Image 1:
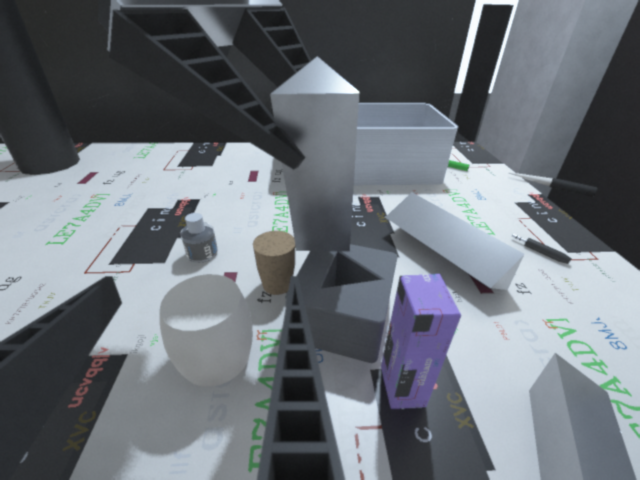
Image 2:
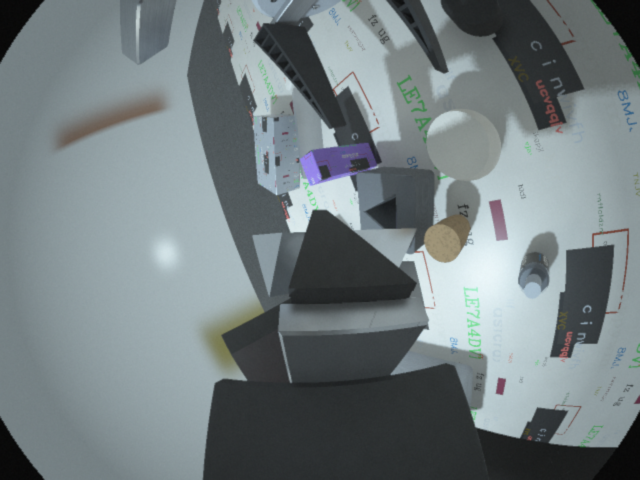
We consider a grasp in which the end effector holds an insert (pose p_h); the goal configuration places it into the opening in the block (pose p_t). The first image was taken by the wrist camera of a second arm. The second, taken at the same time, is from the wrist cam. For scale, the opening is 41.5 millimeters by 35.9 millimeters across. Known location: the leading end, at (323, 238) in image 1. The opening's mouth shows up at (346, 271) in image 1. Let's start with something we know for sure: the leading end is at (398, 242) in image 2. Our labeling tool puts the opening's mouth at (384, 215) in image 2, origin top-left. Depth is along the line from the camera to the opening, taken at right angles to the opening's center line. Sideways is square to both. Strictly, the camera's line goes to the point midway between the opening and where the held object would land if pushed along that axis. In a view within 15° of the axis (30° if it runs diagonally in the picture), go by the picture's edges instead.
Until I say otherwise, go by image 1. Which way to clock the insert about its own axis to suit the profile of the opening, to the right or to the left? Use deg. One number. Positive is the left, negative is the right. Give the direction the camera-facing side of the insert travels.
-15

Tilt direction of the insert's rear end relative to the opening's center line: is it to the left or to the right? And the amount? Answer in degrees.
Left, 2°

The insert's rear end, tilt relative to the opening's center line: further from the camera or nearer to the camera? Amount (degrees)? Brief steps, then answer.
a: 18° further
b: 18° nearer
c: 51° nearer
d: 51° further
If it were straight, the insert would be seen about 55° from end-on
It's seen about 37° from end-on
Its rear end leans 55 - 37 = 18° nearer to the camera, so its leading end points further from the camera
So: b

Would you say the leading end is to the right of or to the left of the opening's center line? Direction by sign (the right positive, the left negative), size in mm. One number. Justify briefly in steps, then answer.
Leading end at (323, 238), opening at (346, 271)
Gap along the axis ≈ 11.1 mm
Pushed straight in, it lands at (322, 251)
Its miss has a component of 24.8 px to the left
Scale that way ≈ 1.43 px/mm
Offset = 24.8 / 1.43 = 17.3 mm
So: -17.3

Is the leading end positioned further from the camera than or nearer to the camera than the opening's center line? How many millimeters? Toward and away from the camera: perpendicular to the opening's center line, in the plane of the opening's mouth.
Further, 20.4 mm

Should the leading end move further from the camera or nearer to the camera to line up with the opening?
Nearer

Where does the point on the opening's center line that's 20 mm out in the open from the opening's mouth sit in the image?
(348, 247)

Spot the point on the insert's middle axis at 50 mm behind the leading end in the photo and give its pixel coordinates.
(320, 187)

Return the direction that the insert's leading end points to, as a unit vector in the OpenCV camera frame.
[0.04, 0.60, 0.80]

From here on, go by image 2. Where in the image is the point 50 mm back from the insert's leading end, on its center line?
(357, 246)

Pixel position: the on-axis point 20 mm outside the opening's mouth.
(370, 222)

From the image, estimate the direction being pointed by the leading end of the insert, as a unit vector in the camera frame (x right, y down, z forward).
[0.80, -0.05, 0.60]

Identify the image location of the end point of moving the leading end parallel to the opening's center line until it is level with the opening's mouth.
(405, 237)

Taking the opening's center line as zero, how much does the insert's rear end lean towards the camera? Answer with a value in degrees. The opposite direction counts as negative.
9
